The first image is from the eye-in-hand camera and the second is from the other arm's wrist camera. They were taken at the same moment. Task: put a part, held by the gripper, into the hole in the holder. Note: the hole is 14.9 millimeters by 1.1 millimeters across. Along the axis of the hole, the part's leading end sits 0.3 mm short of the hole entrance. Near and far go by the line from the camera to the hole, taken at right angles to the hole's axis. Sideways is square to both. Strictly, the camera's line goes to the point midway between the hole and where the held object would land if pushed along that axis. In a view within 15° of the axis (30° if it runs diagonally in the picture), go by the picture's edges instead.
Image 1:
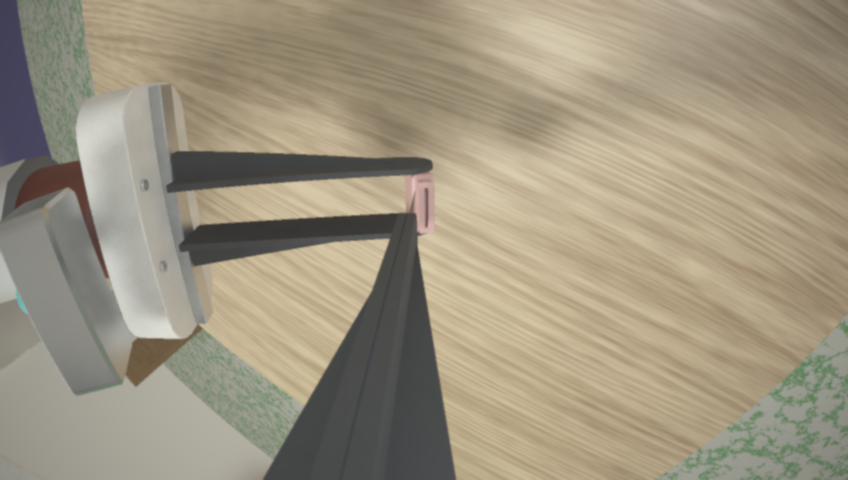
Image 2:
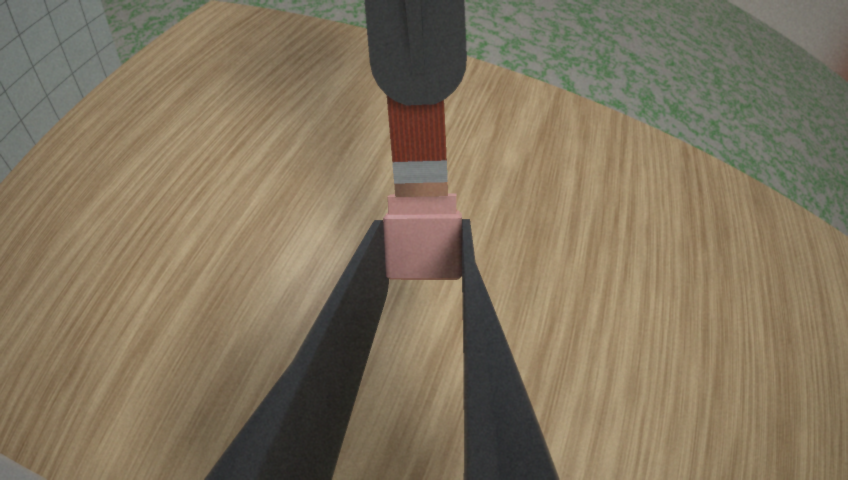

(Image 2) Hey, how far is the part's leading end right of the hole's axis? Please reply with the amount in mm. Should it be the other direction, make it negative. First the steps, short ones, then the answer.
Tip at (421, 196), hole at (422, 195)
Gap along the axis ≈ 0.3 mm
Pushed straight in, it lands at (421, 197)
Its miss has a component of 0.8 px left
Scale that way ≈ 3.62 px/mm
Offset = 0.8 / 3.62 = 0.2 mm
Answer: -0.2
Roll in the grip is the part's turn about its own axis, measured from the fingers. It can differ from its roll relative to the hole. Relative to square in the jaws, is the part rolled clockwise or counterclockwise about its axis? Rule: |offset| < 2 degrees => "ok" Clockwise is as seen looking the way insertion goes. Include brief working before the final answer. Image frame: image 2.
Across its tip, its midline runs from (395, 196) to (447, 195)
Square in the fingers, that would run from (395, 196) to (447, 195)
So it's rolled about 0°
Answer: ok
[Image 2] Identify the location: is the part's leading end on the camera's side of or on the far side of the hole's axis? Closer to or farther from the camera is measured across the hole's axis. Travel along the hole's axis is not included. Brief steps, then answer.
Image 2: tip at (421, 196), hole at (422, 195)
Image 1: tip at (415, 209), hole at (426, 208)
Let g be the gap along the axis, d the offset away from image 2's camera, and s the offset to the right in image 2
s ≈ -0.2 mm
In image 2 it looks -0.3 mm out along the axis: 0.99 g + 0.14 d = -0.3
In image 1 it looks -3.6 mm across the axis (right is positive): 0.9 d - 0.43 s = -3.6
Solving: g = 0.3 mm, d = -4.1 mm
Answer: camera's side
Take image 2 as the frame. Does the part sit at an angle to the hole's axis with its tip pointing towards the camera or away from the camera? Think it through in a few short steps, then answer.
If it were straight, the part would be seen about 82° from end-on
It's seen about 68° from end-on
Its back end leans 82 - 68 = 14° towards the camera, so its tip points away from the camera
Answer: away
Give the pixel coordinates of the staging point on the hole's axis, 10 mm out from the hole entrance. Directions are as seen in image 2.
(421, 159)
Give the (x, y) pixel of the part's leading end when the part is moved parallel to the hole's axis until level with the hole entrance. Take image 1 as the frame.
(415, 209)
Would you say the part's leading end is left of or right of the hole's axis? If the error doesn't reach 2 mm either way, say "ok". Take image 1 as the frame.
left
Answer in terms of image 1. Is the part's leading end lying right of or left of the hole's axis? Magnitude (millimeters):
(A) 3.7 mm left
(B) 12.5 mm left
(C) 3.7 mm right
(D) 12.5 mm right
A
